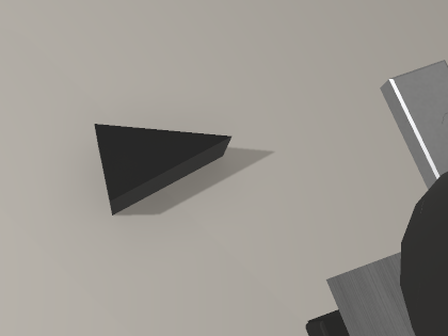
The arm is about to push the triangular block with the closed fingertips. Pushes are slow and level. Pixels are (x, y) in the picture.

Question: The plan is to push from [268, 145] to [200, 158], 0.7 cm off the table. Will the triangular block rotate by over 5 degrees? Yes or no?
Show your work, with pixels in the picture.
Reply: In the picture, it goes mostly left.
The center of mass is at [145, 163]. Projected to the push's height, it's at [144, 168].
The push's line passes through the center of mass.
Pushing left, through the center of mass, slides it with almost no turn.
Answer: No
